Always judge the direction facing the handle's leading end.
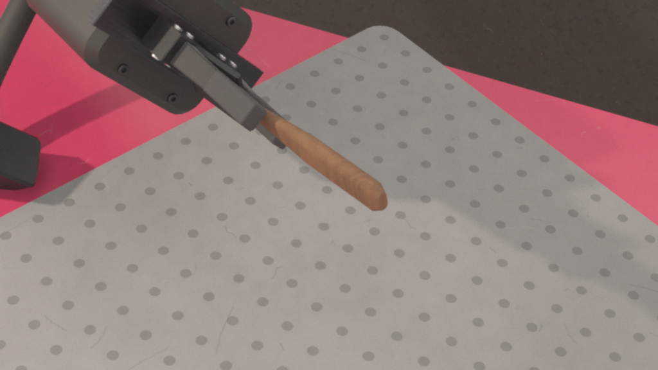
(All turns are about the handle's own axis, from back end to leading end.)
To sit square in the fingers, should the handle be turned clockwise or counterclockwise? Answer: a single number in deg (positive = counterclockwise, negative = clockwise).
31
